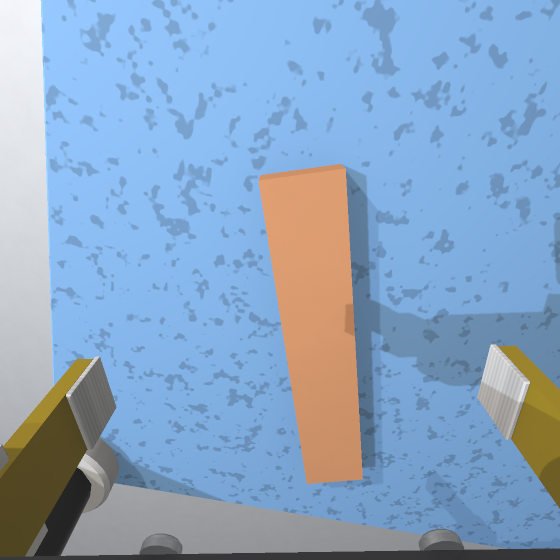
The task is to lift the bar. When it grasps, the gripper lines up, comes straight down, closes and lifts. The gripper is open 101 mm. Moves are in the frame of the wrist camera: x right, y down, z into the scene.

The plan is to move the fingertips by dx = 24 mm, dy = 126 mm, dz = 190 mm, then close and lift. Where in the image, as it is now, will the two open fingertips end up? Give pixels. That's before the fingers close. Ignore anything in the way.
(251, 468) and (376, 466)

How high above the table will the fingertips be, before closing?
7 mm

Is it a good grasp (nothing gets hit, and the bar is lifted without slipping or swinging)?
Yes.
